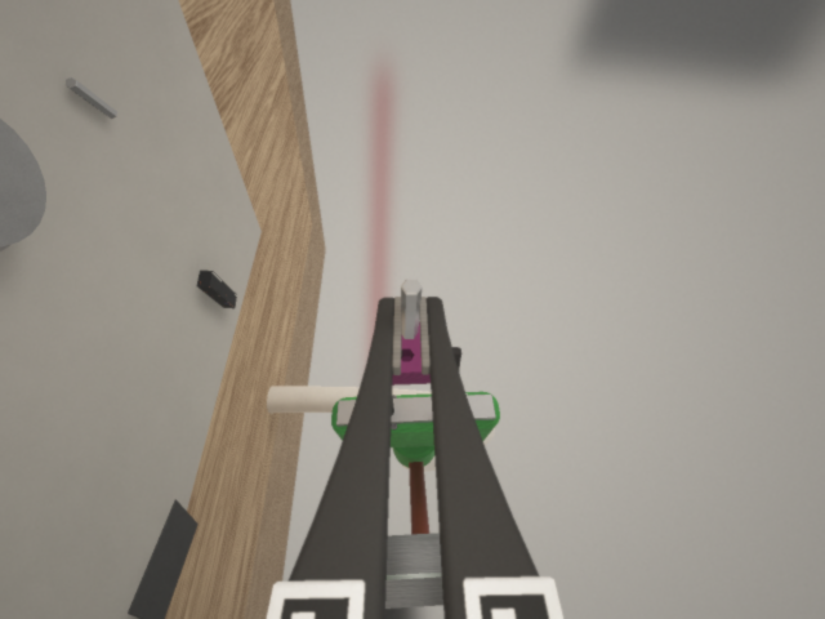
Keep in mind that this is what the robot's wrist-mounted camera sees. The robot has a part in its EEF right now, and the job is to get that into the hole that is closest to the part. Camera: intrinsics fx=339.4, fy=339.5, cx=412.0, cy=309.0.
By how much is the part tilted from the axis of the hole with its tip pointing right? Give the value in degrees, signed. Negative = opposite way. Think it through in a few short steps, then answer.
Tip at [409, 332]
30 mm back along its center line: [411, 289]
If it were straight, that would be at [408, 288]
The difference has a component of 2.6 px right
At about 3.0 px/mm, that's 2.6 / 3.0 = 0.9 mm
Its rear end leans asin(0.9 / 30) = 2° that way, so its tip points left
=> -2
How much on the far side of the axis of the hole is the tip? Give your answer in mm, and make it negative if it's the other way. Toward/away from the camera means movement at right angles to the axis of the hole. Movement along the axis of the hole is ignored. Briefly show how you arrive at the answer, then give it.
Tip at [409, 332], hole at [406, 355]
Gap along the axis ≈ 26.7 mm
Pushed straight in, it lands at [409, 360]
Its miss has a component of 5.3 px towards the camera
Scale that way ≈ 1.93 px/mm
Offset = 5.3 / 1.93 = 2.7 mm
=> -2.7
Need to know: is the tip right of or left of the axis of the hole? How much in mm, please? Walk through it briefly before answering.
Tip at [409, 332], hole at [406, 355]
Gap along the axis ≈ 26.7 mm
Pushed straight in, it lands at [409, 360]
Its miss has a component of 2.7 px right
Scale that way ≈ 2.1 px/mm
Offset = 2.7 / 2.1 = 1.3 mm
=> right, 1.3 mm
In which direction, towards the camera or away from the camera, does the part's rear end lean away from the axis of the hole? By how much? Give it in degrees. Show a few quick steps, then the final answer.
Tip at [409, 332]
30 mm back along its center line: [411, 289]
If it were straight, that would be at [408, 288]
The difference has a component of 1.0 px towards the camera
At about 2.42 px/mm, that's 1.0 / 2.42 = 0.4 mm
Its rear end leans asin(0.4 / 30) = 1° that way, so its tip points away from the camera
=> towards, 1°
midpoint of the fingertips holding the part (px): [410, 300]
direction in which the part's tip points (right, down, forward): [-0.03, 0.54, 0.84]
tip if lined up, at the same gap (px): [405, 327]
